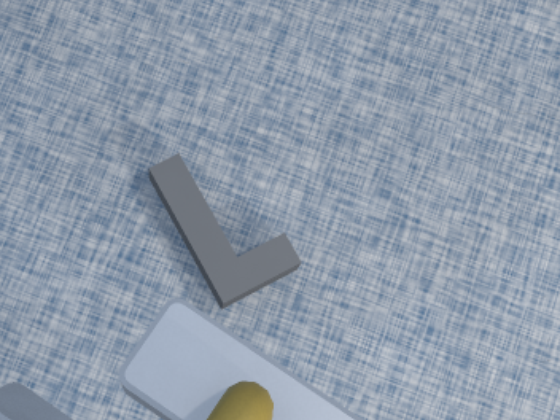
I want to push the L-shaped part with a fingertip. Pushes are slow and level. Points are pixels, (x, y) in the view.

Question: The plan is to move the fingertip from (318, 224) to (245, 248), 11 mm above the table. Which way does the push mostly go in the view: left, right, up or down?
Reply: left

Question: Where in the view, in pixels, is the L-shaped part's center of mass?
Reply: (217, 239)

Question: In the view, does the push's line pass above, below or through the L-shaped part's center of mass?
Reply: Below it

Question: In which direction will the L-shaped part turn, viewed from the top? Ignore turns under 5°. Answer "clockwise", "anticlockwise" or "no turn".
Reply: clockwise
